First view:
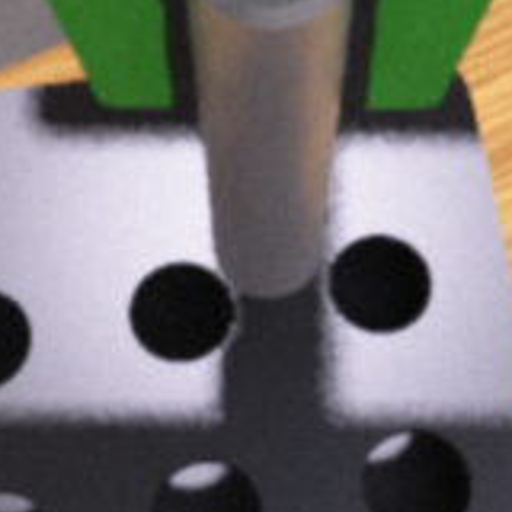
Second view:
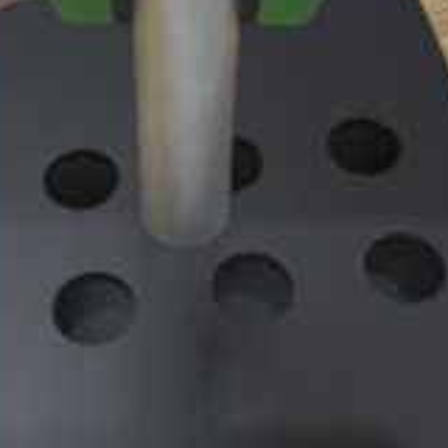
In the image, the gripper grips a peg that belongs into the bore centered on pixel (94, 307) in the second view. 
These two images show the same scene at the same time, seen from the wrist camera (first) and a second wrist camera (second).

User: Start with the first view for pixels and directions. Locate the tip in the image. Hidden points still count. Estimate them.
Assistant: (268, 248)
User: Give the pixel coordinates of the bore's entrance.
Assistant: (380, 283)
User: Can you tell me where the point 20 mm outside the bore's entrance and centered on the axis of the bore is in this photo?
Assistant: (393, 232)
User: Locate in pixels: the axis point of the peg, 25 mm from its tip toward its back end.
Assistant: (268, 164)
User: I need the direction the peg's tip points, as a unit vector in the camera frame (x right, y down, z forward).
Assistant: [-0.01, 0.39, 0.92]
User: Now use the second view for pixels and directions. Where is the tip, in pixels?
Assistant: (184, 215)
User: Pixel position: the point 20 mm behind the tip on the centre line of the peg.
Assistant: (185, 128)
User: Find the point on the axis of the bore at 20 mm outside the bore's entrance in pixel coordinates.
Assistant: (85, 237)
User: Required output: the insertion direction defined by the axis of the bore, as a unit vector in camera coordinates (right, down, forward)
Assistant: [-0.01, 0.68, 0.73]
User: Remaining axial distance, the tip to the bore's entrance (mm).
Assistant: 22.0 mm
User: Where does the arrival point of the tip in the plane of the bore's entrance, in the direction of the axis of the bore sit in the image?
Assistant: (184, 293)
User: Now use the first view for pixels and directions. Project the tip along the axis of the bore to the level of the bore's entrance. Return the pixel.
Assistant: (267, 303)
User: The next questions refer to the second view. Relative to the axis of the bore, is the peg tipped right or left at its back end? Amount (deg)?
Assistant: 0 degrees
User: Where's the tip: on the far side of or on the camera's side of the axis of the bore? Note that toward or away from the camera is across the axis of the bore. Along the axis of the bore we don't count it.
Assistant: Far side
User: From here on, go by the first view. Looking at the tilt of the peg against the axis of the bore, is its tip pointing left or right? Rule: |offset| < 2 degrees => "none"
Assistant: none
